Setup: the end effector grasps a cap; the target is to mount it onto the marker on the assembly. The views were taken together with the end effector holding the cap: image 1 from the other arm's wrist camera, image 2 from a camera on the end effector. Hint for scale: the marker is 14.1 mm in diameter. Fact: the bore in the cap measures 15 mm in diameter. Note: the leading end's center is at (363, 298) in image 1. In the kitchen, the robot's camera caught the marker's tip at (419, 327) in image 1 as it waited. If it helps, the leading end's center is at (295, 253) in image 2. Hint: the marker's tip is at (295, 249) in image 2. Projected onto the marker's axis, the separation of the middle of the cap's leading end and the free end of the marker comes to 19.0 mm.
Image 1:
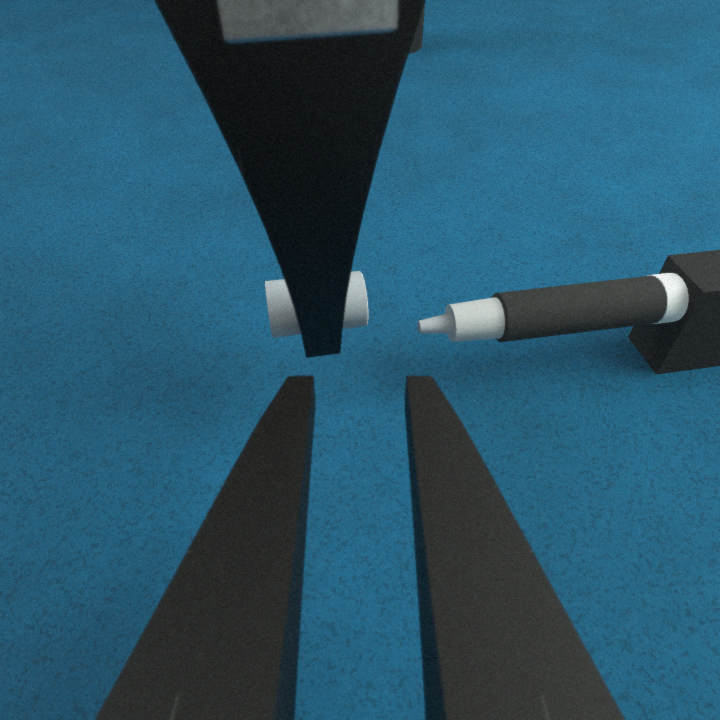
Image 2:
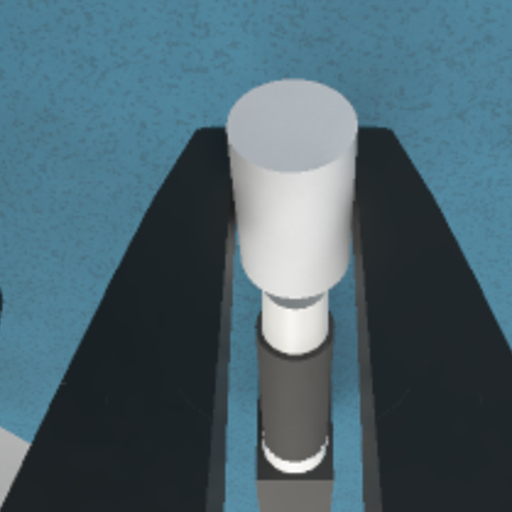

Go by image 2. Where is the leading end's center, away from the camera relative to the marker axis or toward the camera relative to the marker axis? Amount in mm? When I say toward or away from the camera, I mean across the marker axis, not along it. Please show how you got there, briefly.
Image 2: leading end at (295, 253), marker at (295, 249)
Image 1: leading end at (363, 298), marker at (419, 327)
Let g be the gap along the axis, d the offset away from image 2's camera, and s the offset to the right in image 2
s ≈ 0.1 mm
In image 2 it looks -0.7 mm out along the axis: 0.6 g + 0.8 d = -0.7
In image 1 it looks 16.1 mm out along the axis: 0.97 g + 0.16 d + 0.16 s = 16.1
Solving: g = 19.1 mm, d = -15.2 mm
=> Toward, 15.2 mm

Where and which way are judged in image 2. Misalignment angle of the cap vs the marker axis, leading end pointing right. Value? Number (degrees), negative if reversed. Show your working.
Leading end at (295, 253)
20 mm back along its center line: (293, 169)
If it were straight, that would be at (295, 168)
The difference has a component of 2.5 px left
At about 7.17 px/mm, that's 2.5 / 7.17 = 0.3 mm
Its back end leans asin(0.3 / 20) = 1° that way, so its leading end points right
=> 1

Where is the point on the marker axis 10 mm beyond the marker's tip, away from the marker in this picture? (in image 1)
(389, 330)

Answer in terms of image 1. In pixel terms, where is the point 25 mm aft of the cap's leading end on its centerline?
(282, 308)

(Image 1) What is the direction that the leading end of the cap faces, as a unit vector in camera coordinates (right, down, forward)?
[0.98, -0.13, 0.13]

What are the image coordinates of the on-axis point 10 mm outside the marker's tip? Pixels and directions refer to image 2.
(295, 216)

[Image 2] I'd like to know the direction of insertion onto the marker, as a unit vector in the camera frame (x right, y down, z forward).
[0.00, 0.73, 0.69]

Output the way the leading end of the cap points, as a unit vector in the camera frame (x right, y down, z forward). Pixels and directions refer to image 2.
[0.02, 0.72, 0.69]

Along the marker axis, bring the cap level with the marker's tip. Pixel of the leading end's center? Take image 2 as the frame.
(295, 317)

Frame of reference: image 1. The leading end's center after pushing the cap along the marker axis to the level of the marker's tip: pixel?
(422, 292)

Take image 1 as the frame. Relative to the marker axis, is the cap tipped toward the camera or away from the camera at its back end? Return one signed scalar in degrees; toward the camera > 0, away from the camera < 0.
1
